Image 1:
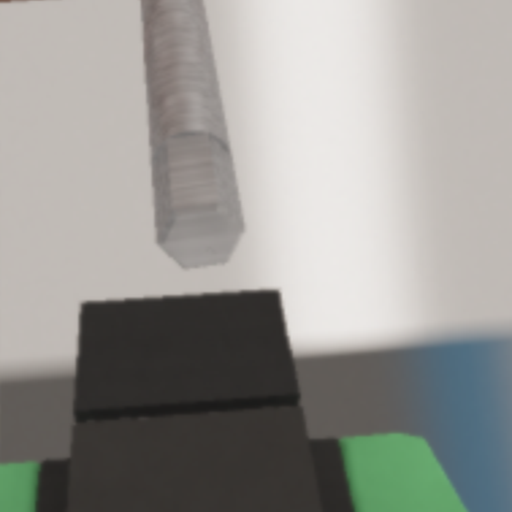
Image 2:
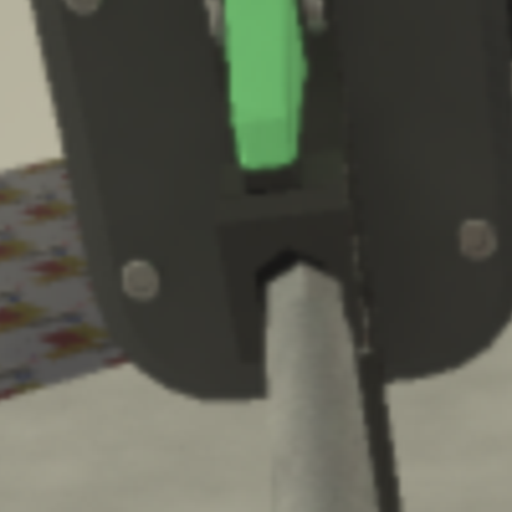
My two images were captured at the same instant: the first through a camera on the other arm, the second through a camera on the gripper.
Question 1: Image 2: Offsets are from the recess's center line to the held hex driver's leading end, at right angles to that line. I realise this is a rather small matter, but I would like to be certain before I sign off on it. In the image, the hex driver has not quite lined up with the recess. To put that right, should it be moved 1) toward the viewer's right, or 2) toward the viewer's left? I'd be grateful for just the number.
2

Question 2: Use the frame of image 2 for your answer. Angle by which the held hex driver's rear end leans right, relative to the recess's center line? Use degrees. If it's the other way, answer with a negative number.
2

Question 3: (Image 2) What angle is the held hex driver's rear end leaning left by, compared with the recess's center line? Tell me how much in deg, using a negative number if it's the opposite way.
-2

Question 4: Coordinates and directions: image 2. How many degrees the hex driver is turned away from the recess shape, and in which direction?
5° clockwise

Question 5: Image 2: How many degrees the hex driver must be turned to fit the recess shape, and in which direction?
5° counterclockwise

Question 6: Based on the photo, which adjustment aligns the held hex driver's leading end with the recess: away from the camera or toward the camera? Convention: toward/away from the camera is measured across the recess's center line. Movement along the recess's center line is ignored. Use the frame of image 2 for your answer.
away

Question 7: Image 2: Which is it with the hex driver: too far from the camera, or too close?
Too close to the camera, 2.0 mm.

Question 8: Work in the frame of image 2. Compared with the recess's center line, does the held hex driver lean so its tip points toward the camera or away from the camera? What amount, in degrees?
toward, 1°

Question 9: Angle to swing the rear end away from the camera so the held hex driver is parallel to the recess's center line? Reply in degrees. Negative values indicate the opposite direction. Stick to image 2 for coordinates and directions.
-1
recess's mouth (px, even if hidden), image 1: (184, 362)
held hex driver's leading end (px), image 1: (201, 240)
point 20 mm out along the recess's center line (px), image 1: (174, 192)
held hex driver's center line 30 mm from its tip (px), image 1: (178, 51)
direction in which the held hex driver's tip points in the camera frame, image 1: [0.10, 0.55, -0.83]
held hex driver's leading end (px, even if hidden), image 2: (304, 302)
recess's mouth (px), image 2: (292, 287)
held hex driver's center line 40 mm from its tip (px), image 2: (322, 480)
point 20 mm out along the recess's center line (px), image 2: (291, 356)
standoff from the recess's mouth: 11.5 mm
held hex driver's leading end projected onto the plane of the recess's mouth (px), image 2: (304, 265)
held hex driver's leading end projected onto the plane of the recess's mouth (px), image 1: (211, 345)

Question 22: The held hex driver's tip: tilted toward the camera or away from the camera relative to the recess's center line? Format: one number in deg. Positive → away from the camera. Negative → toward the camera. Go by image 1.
2
